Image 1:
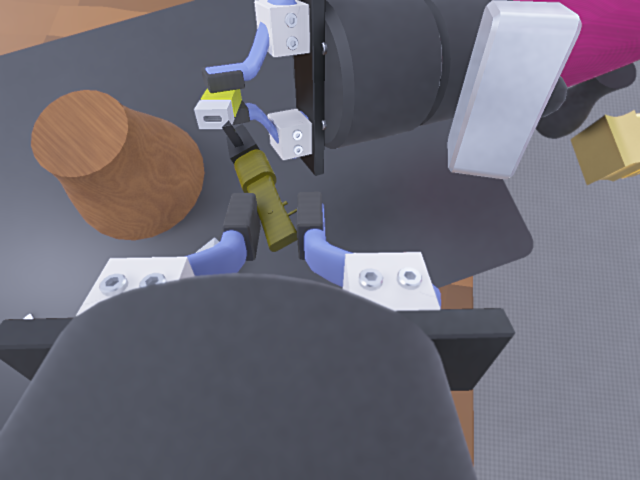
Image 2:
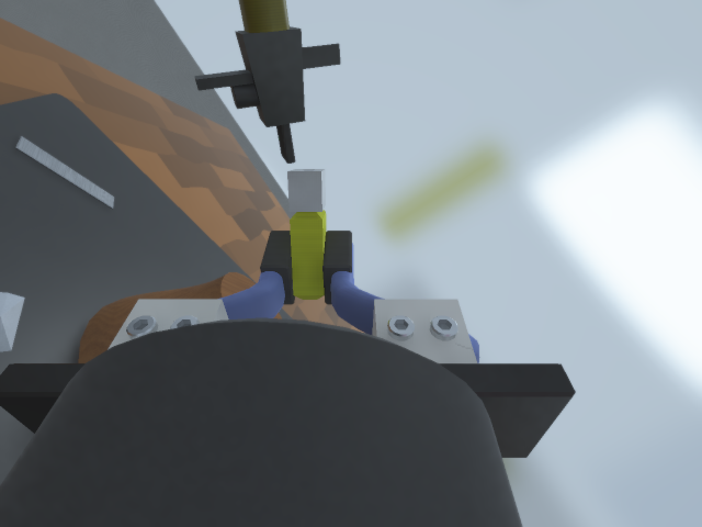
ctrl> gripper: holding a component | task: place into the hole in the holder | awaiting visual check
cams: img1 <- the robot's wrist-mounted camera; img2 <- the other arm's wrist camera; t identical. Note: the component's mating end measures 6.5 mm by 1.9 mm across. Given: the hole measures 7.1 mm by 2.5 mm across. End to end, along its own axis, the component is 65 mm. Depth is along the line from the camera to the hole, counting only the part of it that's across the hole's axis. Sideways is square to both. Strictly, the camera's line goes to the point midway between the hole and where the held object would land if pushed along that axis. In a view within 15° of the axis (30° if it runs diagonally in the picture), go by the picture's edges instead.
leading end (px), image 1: (236, 129)
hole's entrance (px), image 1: (212, 119)
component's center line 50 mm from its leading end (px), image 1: (270, 208)
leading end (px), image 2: (288, 158)
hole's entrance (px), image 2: (307, 170)
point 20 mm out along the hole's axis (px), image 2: (304, 81)
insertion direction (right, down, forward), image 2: [0.00, 0.96, 0.29]
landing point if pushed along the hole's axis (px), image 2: (289, 172)
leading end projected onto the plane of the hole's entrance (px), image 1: (237, 126)
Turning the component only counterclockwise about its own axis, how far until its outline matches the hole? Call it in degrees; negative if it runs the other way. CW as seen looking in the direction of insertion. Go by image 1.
-21
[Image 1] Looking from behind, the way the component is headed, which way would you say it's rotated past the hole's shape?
Counterclockwise.
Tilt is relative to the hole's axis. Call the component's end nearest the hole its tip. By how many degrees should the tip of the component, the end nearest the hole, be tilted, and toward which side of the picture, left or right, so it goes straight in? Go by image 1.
19° to the right
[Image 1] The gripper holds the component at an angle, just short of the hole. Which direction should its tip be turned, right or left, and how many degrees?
Right, 19 degrees
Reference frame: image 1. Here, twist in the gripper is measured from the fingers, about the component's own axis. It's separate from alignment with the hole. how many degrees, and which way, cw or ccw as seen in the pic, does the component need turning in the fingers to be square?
20° cw
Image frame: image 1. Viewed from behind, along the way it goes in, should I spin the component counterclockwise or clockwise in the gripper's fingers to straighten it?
clockwise
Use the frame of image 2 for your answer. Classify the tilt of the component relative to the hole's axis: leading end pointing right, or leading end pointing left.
right
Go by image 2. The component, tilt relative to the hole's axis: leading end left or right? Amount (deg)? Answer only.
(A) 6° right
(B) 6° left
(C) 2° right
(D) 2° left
A
